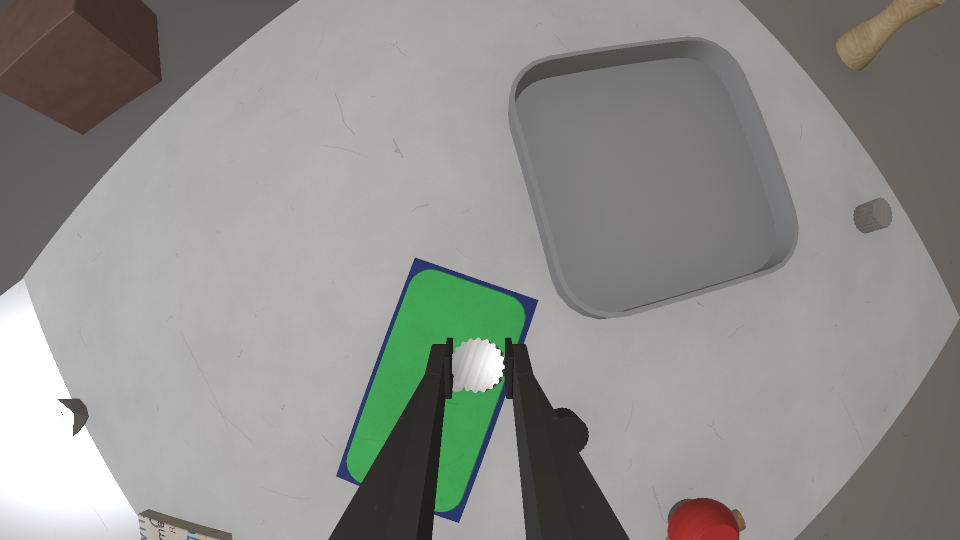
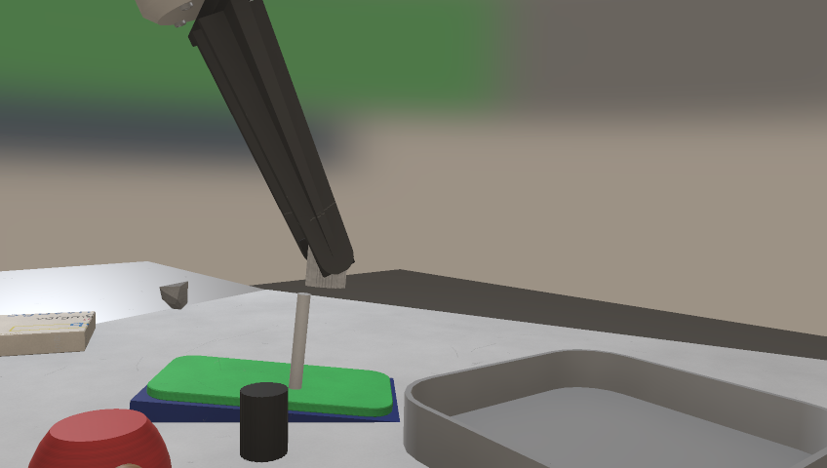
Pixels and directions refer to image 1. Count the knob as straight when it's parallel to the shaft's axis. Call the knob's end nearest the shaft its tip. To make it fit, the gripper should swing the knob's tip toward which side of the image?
Left
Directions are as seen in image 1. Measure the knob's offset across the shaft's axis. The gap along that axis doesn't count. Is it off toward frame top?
Yes
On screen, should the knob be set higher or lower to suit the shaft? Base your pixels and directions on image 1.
lower
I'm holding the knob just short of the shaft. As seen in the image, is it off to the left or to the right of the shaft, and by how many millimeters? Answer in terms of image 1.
To the right, 9.7 mm
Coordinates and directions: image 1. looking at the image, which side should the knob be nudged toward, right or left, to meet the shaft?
left
